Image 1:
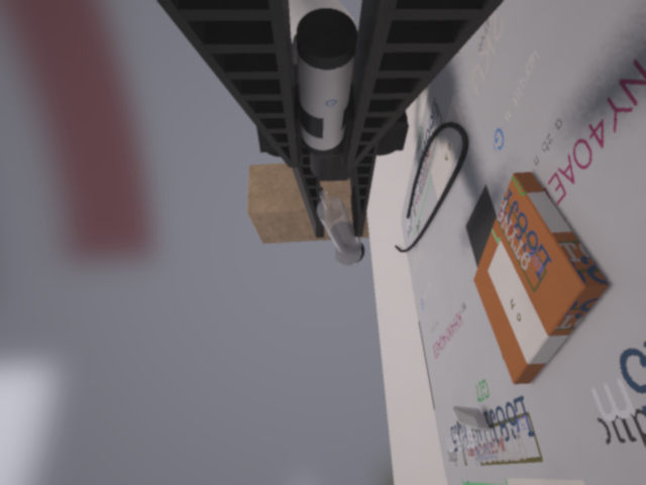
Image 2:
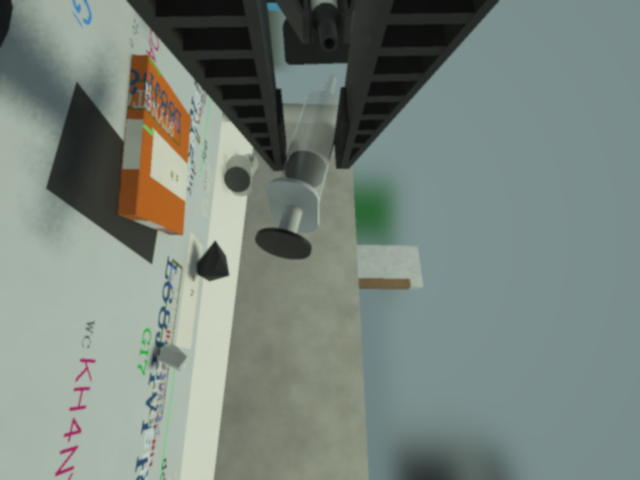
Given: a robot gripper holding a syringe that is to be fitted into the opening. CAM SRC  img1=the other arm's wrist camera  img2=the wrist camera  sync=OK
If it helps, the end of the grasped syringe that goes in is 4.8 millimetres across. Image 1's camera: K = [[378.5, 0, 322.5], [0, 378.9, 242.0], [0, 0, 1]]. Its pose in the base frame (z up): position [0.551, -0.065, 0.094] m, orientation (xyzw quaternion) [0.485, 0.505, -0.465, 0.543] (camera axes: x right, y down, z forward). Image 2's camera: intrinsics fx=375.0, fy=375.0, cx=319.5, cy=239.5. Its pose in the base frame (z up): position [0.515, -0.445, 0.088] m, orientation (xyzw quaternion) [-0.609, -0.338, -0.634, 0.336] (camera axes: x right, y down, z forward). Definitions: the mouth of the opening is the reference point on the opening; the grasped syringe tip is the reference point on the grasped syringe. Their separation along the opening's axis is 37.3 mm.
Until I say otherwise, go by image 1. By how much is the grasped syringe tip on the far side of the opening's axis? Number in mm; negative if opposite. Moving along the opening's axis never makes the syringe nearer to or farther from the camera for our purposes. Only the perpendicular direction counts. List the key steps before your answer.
Tip at [322, 193], opening at [321, 167]
Gap along the axis ≈ 37.3 mm
Pushed straight in, it lands at [325, 160]
Its miss has a component of 7.1 px away from the camera
Scale that way ≈ 2.09 px/mm
Offset = 7.1 / 2.09 = 3.4 mm
Answer: 3.4
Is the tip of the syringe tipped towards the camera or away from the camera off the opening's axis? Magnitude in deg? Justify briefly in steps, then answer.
Tip at [322, 193]
50 mm back along its center line: [342, 232]
If it were straight, that would be at [321, 222]
The difference has a component of 9.2 px towards the camera
At about 1.46 px/mm, that's 9.2 / 1.46 = 6.3 mm
Its tail end leans asin(6.3 / 50) = 7° that way, so its tip points away from the camera
Answer: away, 7 degrees
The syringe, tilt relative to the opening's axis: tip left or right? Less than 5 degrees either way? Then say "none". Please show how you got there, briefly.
Tip at [322, 193]
50 mm back along its center line: [342, 232]
If it were straight, that would be at [321, 222]
The difference has a component of 21.2 px right
At about 1.53 px/mm, that's 21.2 / 1.53 = 13.9 mm
Its tail end leans asin(13.9 / 50) = 16° that way, so its tip points left
Answer: left
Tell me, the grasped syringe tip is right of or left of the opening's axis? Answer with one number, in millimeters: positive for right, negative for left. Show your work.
Tip at [322, 193], opening at [321, 167]
Gap along the axis ≈ 37.3 mm
Pushed straight in, it lands at [325, 160]
Its miss has a component of 3.5 px right
Scale that way ≈ 2.3 px/mm
Offset = 3.5 / 2.3 = 1.5 mm
Answer: 1.5
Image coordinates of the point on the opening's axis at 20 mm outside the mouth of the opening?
[320, 186]
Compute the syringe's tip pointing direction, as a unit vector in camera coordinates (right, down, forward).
[-0.25, -0.39, -0.89]
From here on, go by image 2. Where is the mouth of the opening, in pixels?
[329, 43]
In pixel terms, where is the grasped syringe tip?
[331, 78]
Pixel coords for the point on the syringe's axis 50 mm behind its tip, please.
[306, 166]
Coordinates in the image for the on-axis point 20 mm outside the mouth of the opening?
[332, 64]
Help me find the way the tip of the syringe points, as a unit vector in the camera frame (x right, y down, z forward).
[0.21, -0.87, 0.45]
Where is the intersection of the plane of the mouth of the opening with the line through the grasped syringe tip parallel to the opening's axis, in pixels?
[325, 37]
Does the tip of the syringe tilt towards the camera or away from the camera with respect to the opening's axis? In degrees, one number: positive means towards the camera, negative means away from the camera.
6
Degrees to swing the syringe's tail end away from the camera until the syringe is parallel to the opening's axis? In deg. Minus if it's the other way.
-6
